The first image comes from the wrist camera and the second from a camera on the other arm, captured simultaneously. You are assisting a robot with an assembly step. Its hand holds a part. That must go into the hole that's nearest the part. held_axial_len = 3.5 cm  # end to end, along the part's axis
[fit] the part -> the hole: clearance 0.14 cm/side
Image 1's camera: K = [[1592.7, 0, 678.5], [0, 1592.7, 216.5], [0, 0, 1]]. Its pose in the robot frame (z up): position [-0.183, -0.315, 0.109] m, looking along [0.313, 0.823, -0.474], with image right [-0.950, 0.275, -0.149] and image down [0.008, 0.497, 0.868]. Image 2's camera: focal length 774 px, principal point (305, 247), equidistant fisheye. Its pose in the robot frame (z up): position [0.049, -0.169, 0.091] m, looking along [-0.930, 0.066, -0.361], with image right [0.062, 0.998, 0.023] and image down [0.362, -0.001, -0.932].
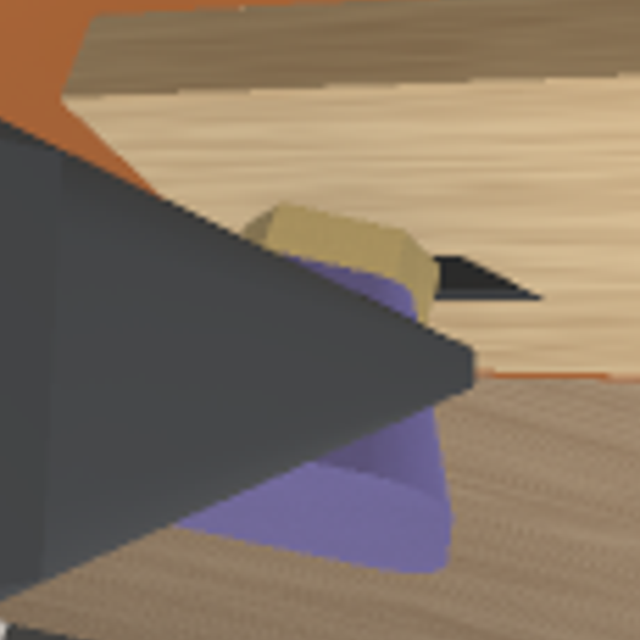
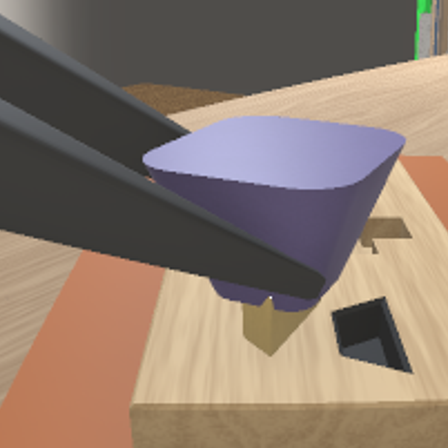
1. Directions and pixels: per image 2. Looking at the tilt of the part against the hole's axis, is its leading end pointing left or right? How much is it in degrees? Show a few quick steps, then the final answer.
Leading end at (279, 325)
30 mm back along its center line: (280, 174)
If it were straight, that would be at (280, 173)
The difference has a component of 0.2 px right
At about 5.64 px/mm, that's 0.2 / 5.64 = 0.0 mm
Its tail end leans asin(0.0 / 30) = 0° that way
=> 0°

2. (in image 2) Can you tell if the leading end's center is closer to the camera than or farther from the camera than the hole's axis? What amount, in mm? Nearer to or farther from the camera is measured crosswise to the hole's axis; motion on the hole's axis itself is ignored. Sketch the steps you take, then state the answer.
Image 2: leading end at (279, 325), hole at (366, 332)
Image 1: leading end at (343, 229), hole at (415, 277)
Let g be the gap along the axis, d the offset away from image 2's camera, and s the offset to the right in image 2
s ≈ -17.0 mm
In image 2 it looks 0.2 mm out along the axis: 0.89 g + 0.46 d + 0.03 s = 0.2
In image 1 it looks -9.8 mm across the axis (right is positive): 0.91 d + 0.42 s = -9.8
Solving: g = 2.3 mm, d = -2.9 mm
=> Closer, 2.9 mm

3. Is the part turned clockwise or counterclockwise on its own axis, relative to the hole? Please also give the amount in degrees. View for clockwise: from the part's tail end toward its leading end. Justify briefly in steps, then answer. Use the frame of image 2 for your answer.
Across its leading end, its midline runs from (261, 321) to (296, 328)
Matched to the hole, that would run from (259, 325) to (298, 324)
So it's rolled about 26° clockwise
=> Clockwise, 26°

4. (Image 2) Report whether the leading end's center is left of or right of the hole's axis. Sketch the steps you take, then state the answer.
Leading end at (279, 325), hole at (366, 332)
Gap along the axis ≈ 2.3 mm
Pushed straight in, it lands at (278, 335)
Its miss has a component of 87.6 px left
Scale that way ≈ 5.15 px/mm
Offset = 87.6 / 5.15 = 17.0 mm
=> Left
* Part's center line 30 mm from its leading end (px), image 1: (274, 458)
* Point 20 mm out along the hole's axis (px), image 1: (378, 418)
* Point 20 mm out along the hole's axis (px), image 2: (372, 236)
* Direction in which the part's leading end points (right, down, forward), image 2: [-0.02, 0.93, 0.38]
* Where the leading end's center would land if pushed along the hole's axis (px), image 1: (348, 212)

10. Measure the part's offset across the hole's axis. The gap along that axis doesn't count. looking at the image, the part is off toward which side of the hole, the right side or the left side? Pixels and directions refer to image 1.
the left side

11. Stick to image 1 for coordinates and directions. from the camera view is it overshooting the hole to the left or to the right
to the left
